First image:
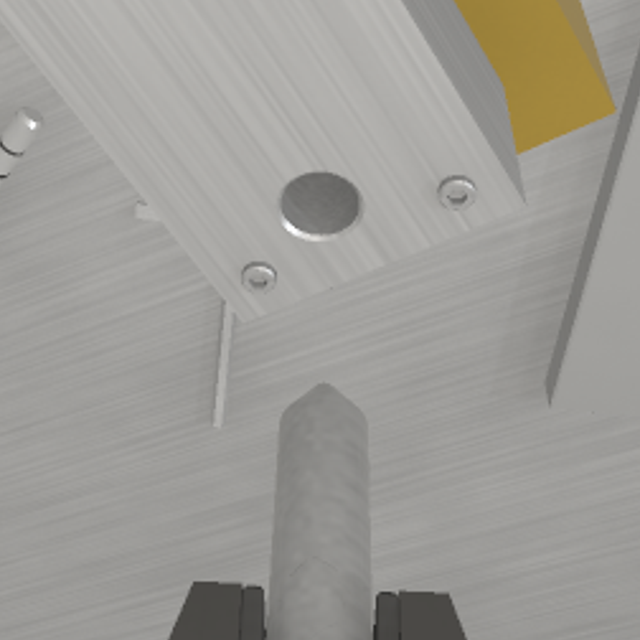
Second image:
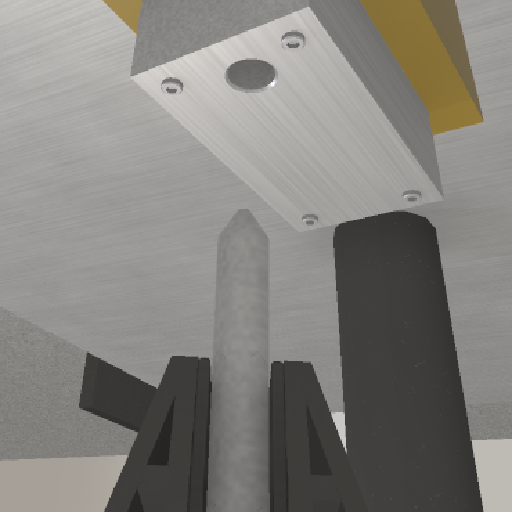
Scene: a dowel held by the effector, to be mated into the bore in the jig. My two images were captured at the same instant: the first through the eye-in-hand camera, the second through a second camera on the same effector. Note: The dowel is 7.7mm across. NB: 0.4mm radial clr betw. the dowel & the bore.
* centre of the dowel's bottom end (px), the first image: [324, 391]
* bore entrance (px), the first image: [320, 207]
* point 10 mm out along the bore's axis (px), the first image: [318, 267]
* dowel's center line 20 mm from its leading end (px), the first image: [320, 571]
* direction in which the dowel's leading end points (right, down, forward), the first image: [0.07, -0.51, 0.85]
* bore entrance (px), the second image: [251, 76]
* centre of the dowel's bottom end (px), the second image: [243, 211]
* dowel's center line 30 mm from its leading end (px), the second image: [239, 421]
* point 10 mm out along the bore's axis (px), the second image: [250, 121]
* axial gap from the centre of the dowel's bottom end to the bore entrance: 27 mm
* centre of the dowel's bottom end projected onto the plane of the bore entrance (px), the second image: [246, 76]
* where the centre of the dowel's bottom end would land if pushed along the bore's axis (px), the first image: [328, 207]
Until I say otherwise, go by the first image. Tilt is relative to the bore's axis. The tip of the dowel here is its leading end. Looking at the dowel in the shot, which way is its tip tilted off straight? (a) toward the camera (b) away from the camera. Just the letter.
b
